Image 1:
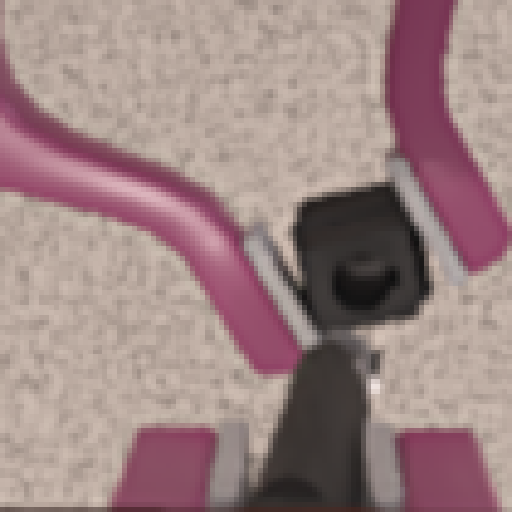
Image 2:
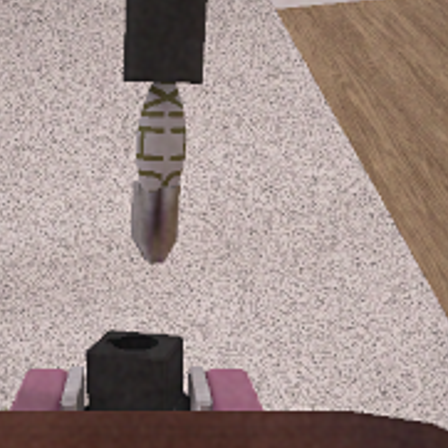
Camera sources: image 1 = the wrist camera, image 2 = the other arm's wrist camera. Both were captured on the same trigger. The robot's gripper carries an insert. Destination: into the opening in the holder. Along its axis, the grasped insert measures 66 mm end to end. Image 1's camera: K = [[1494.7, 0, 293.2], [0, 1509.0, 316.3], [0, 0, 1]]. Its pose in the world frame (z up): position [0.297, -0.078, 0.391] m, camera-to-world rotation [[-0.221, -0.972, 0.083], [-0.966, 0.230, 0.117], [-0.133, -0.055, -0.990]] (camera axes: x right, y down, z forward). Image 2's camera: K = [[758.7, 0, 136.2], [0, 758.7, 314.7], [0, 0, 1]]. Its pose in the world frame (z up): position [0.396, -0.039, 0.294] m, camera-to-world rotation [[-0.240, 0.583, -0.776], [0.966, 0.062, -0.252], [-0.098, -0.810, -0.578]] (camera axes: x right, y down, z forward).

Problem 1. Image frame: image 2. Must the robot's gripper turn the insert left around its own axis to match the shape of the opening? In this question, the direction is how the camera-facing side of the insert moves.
No

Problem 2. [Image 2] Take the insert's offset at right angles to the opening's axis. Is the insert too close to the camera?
No.

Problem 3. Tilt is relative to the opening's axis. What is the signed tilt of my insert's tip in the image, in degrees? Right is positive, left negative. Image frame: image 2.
-3°

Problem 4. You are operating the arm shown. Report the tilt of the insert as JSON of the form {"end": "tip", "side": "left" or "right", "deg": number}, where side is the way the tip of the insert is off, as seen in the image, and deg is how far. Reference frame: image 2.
{"end": "tip", "side": "left", "deg": 3}
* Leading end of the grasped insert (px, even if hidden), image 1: x=346, y=346
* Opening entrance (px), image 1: x=361, y=283
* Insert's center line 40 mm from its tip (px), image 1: x=310, y=503
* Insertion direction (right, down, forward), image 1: [0.05, -0.26, 0.96]
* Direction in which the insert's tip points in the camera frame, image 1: [0.10, -0.28, 0.95]
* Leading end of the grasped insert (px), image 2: x=155, y=262
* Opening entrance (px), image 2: x=135, y=342
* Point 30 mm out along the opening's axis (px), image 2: x=132, y=130
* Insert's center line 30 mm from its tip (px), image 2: x=166, y=41
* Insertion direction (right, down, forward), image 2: [0.02, 0.96, 0.29]
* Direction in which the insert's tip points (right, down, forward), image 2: [-0.04, 0.95, 0.30]
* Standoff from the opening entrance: 11.3 mm
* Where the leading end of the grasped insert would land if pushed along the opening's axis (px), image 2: x=156, y=336
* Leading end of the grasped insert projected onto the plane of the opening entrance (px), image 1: x=348, y=317

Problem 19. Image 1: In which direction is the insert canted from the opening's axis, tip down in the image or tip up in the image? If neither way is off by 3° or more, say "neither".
neither
